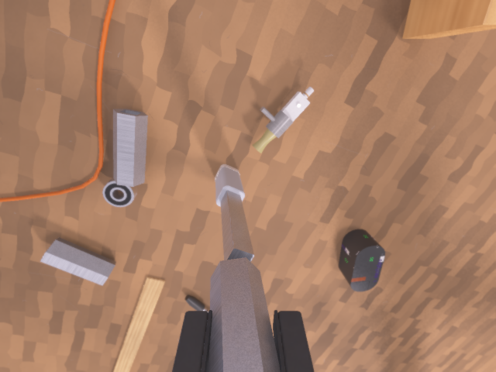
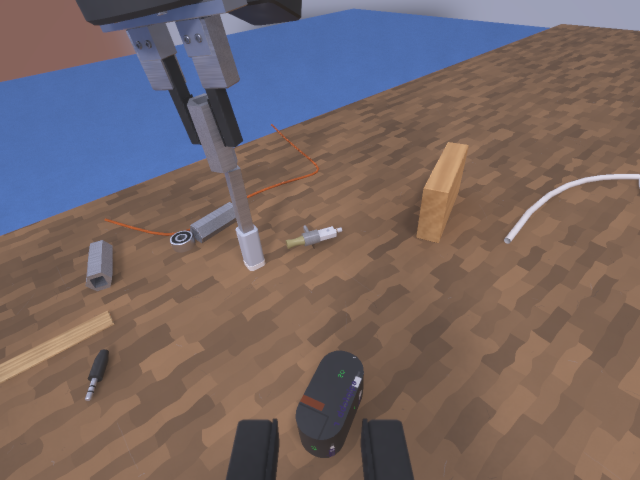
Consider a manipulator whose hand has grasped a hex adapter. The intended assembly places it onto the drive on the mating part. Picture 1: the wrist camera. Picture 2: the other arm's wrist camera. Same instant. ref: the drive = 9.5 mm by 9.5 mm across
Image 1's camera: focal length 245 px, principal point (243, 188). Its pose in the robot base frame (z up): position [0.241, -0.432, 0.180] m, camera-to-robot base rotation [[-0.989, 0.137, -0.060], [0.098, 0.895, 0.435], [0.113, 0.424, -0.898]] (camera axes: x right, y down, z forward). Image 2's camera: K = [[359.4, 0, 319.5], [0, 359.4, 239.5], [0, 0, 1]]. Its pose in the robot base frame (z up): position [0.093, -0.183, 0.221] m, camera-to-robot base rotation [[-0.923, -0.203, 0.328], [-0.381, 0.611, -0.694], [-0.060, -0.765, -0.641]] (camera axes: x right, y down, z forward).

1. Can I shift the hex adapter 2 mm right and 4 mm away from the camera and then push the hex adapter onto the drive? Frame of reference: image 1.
No. That move goes the wrong way. Swing the hex adapter's tail end 4.5 degrees toward the camera, pivoting on its leading end. Twist it 2.2 degrees clockwise, as seen from its tail end. Shift the hex adapter 2 mm right and 4 mm toward the camera. Then slide it straight on.
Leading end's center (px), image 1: (235, 273)
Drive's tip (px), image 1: (239, 260)
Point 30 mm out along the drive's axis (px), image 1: (249, 329)
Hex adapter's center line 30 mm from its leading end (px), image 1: (242, 355)
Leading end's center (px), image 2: (224, 165)
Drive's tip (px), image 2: (231, 168)
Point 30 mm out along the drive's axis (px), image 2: (221, 126)
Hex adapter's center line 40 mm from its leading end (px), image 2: (205, 108)
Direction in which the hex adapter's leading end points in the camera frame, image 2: [0.11, 0.72, 0.69]
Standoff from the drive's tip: 3 mm
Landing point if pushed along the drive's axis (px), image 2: (225, 170)
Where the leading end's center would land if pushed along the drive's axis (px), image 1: (234, 268)
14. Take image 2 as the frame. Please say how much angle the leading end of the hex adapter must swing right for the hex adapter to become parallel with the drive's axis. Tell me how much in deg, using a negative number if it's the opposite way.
-3.7
